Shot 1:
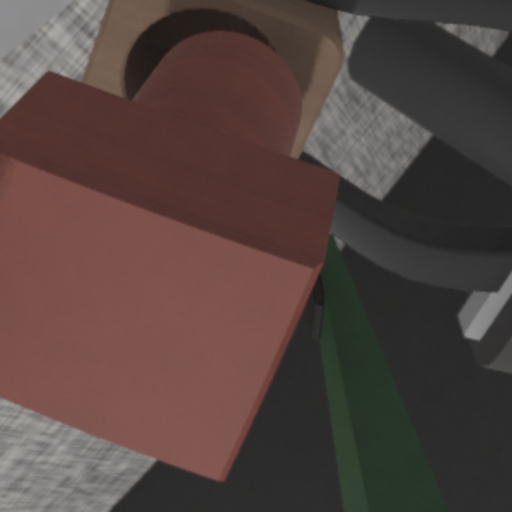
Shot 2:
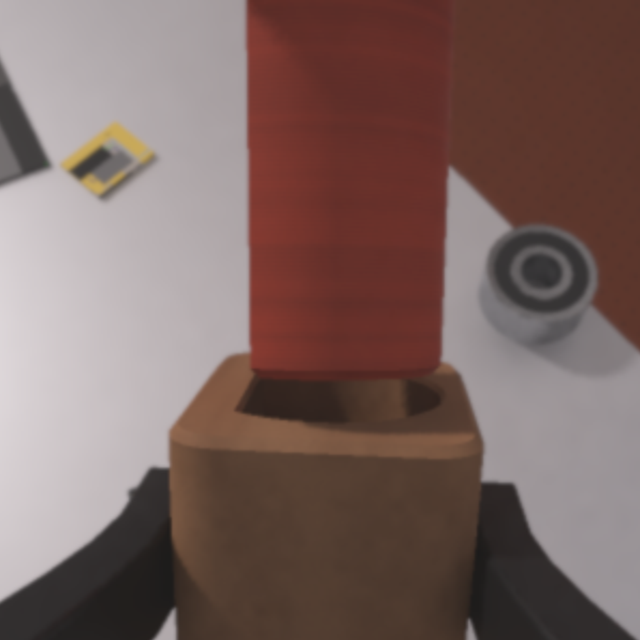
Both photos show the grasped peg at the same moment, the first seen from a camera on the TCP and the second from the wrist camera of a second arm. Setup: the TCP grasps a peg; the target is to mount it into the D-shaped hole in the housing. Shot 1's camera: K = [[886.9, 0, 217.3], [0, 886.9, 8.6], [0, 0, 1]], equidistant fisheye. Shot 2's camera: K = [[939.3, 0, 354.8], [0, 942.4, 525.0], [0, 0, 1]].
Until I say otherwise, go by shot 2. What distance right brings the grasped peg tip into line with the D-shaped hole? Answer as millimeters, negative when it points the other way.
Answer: 0
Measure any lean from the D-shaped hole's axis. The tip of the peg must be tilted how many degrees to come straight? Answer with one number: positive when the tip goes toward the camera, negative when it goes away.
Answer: -9°
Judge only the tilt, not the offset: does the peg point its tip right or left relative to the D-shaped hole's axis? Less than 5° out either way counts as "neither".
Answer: neither
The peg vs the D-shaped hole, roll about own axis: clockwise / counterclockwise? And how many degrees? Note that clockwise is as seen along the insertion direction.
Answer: counterclockwise, 5°
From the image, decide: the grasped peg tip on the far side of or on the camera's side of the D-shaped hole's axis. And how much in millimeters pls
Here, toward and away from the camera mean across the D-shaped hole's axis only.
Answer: camera's side, 6 mm
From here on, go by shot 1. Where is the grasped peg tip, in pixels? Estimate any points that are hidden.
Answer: [226, 101]
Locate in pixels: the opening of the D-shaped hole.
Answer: [201, 84]
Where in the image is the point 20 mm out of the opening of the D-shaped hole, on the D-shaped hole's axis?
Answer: [193, 127]
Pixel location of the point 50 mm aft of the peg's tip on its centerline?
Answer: [164, 225]
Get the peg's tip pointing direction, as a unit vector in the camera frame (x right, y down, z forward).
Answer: [0.21, -0.31, 0.93]
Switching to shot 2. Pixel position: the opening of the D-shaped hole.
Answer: [322, 388]
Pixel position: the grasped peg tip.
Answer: [322, 370]
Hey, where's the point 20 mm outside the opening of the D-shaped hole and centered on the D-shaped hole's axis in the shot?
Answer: [326, 244]
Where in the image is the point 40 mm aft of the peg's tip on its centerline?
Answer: [324, 51]
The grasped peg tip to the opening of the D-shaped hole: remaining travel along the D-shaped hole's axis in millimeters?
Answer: 4 mm
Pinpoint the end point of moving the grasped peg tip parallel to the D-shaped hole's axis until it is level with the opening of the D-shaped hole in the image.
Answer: [321, 399]
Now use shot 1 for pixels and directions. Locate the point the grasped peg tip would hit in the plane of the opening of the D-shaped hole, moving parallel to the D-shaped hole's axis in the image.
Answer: [227, 93]
